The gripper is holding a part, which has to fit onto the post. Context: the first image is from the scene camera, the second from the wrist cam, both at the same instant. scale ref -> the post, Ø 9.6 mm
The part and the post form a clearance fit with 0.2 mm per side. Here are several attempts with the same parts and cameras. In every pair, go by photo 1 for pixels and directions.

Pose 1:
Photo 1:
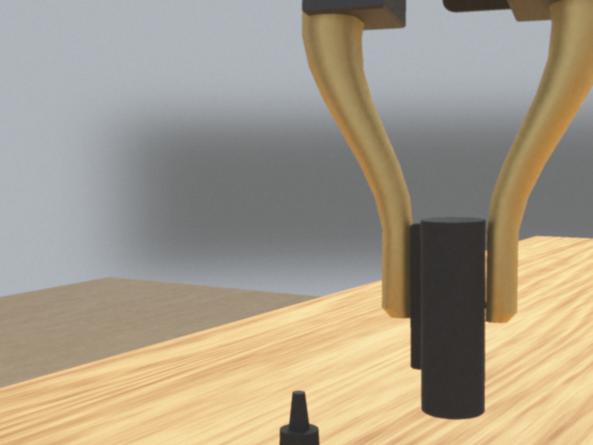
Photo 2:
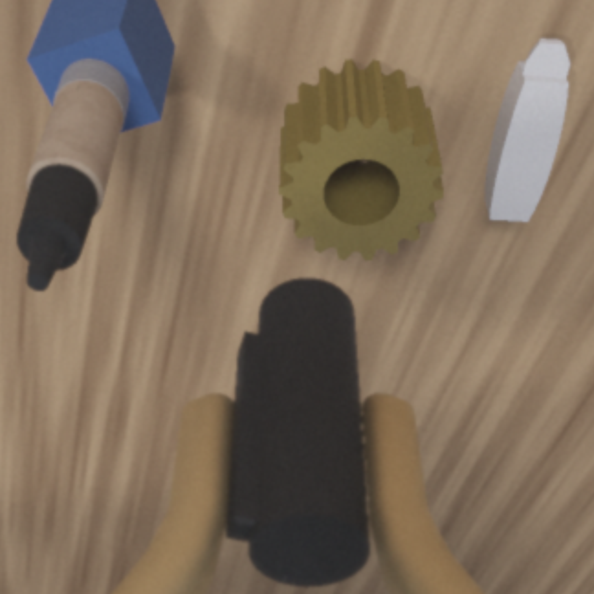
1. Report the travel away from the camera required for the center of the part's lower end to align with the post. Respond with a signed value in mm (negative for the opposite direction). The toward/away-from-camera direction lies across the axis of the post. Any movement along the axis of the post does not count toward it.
13.4
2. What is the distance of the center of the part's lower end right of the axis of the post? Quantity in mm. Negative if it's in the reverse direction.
32.3
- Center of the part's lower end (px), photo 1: (452, 410)

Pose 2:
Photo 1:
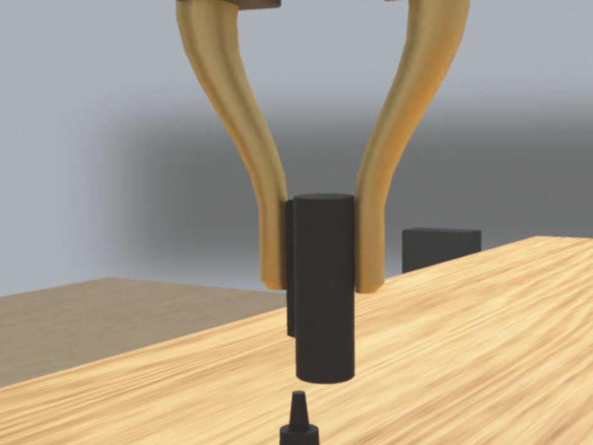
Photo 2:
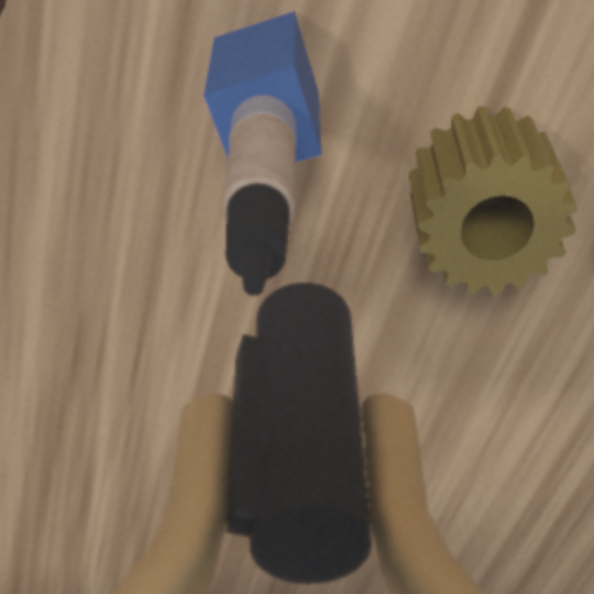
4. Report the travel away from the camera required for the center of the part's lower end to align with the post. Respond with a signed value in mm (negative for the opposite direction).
4.1
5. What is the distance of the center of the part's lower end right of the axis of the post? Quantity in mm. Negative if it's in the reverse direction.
5.8
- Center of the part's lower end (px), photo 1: (325, 376)
